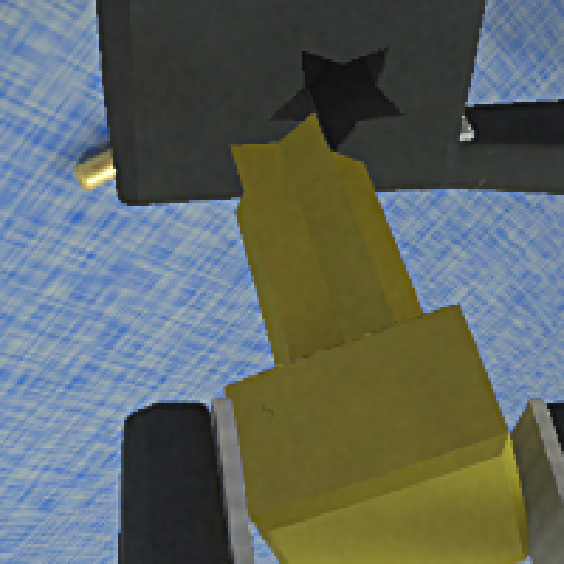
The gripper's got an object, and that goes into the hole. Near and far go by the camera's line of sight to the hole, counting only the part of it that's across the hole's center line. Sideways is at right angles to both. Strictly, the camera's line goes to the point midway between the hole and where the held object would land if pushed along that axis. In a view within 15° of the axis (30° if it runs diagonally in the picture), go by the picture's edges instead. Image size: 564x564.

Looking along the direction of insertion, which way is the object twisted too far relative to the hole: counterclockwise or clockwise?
counterclockwise

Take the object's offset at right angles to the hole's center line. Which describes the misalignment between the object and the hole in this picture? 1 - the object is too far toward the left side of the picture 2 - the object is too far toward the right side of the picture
1

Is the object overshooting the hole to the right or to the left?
left
